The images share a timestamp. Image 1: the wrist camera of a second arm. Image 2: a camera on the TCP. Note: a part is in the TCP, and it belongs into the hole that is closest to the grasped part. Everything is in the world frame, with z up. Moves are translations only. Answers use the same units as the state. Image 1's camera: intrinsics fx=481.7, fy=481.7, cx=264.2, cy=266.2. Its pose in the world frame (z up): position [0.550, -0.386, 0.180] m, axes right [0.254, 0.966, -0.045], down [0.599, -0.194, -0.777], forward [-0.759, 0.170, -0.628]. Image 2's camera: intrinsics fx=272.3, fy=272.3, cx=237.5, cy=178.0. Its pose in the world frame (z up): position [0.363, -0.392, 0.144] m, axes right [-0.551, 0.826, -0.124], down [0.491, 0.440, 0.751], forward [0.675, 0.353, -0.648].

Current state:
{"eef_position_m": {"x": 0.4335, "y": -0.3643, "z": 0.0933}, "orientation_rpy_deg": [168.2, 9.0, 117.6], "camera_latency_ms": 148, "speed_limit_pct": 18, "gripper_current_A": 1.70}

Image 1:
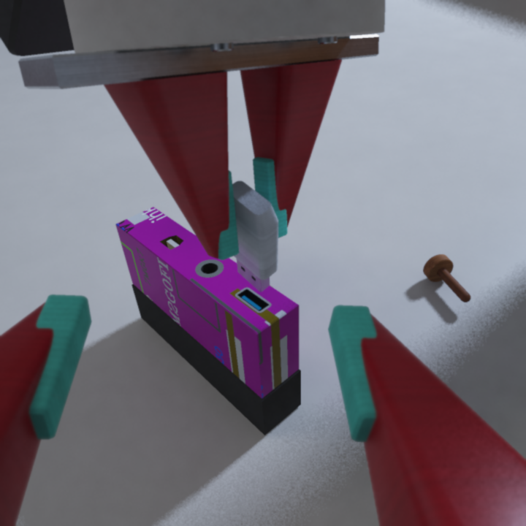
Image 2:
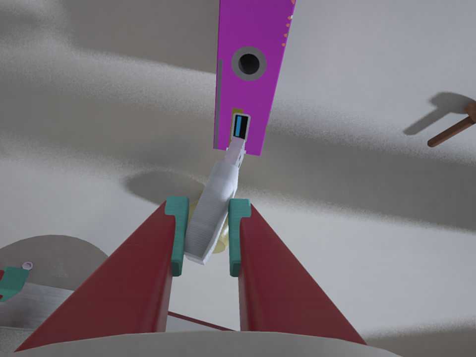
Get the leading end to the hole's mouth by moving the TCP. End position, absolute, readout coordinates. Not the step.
{"x": 0.4334, "y": -0.3651, "z": 0.0833}
